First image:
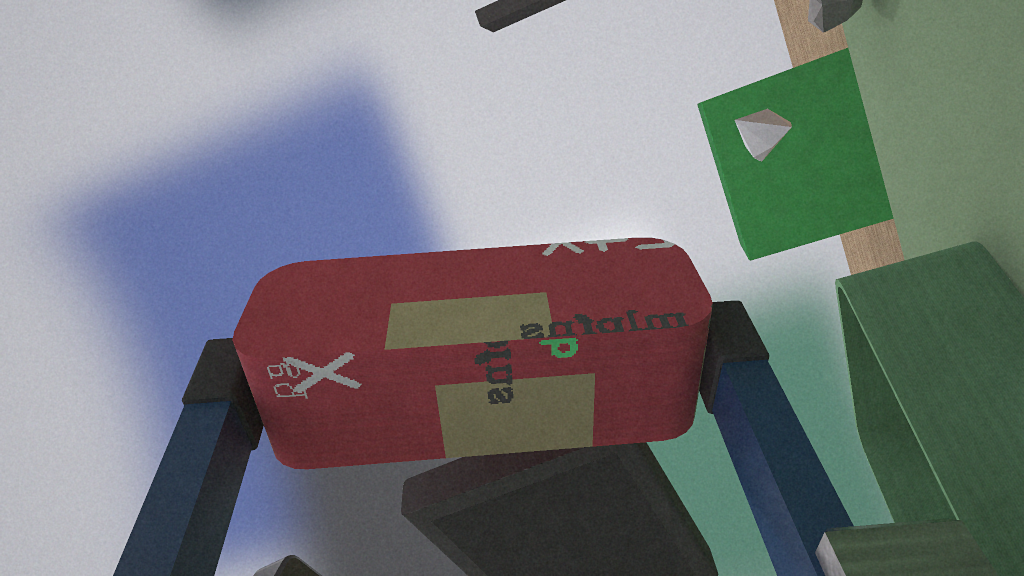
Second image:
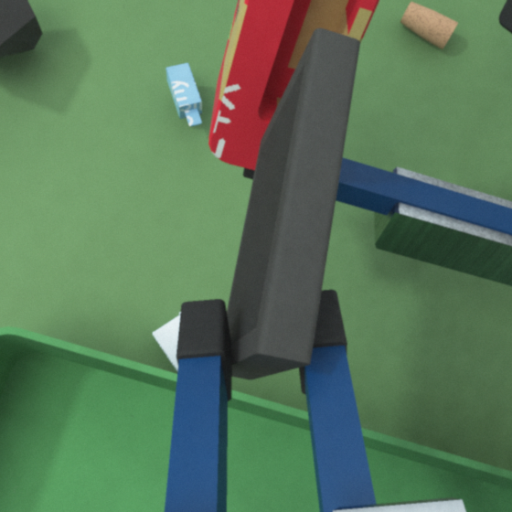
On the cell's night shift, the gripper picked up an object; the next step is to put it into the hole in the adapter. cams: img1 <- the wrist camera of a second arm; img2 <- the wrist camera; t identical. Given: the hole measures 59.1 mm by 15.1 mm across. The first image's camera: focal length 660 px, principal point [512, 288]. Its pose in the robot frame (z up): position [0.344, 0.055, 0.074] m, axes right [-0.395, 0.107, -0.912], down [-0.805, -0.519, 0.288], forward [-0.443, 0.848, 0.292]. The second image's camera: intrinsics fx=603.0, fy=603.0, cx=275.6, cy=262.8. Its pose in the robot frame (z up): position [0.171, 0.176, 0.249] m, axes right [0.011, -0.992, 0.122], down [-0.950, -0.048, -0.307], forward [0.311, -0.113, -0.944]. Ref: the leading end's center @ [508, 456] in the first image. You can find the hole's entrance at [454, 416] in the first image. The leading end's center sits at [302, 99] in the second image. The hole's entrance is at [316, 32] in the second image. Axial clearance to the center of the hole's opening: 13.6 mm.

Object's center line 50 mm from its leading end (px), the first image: [597, 565]
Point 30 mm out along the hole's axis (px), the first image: [466, 510]
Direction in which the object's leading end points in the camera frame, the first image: [-0.45, -0.70, -0.55]
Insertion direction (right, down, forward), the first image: [-0.04, -0.82, -0.57]
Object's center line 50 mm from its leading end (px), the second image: [265, 302]
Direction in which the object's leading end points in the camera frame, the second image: [0.17, -0.95, 0.27]
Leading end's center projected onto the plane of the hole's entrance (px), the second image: [302, 67]
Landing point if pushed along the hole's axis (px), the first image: [504, 411]

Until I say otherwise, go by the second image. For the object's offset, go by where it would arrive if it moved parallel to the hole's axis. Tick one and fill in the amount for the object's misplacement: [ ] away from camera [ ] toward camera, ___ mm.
Away from camera, 9.6 mm

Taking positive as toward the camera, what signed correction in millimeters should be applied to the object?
+9.6 mm

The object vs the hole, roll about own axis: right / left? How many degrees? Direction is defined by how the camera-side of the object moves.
Left, 1°

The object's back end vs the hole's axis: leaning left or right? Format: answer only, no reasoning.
Left

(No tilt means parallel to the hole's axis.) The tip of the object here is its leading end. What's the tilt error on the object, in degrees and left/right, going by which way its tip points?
10° right

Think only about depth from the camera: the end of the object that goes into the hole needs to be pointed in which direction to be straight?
Away from the camera

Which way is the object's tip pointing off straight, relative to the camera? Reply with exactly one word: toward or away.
toward

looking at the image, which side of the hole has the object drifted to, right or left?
left

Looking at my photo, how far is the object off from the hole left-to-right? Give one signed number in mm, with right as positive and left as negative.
-3.7 mm

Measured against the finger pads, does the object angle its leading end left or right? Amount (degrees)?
Right, 15°

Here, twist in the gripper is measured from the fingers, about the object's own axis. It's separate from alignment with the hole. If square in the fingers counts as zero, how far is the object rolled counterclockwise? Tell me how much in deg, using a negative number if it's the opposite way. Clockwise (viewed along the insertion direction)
-15

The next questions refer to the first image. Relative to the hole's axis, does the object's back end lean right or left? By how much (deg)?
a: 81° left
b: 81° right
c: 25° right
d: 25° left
c

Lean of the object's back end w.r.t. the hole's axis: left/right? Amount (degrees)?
Right, 25°
